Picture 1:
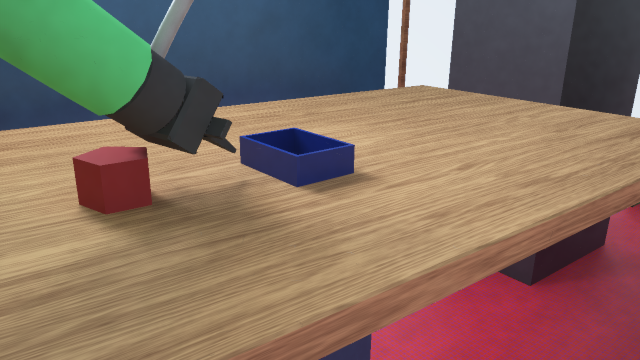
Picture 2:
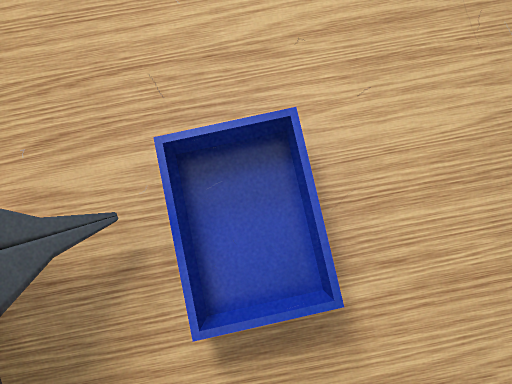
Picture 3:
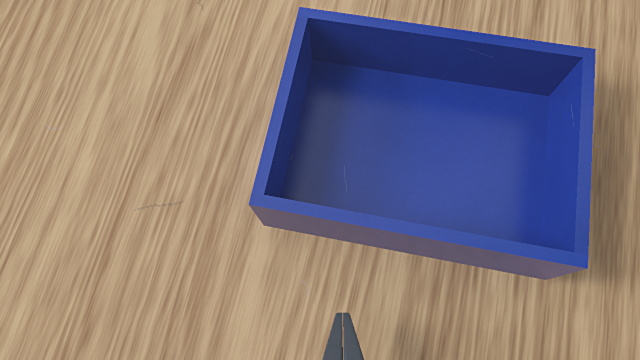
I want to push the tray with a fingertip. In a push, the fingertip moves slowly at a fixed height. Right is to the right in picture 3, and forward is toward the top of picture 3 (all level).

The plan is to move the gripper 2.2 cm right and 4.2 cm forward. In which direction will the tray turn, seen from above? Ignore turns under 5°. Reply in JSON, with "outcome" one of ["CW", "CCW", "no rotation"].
{"outcome": "no rotation"}
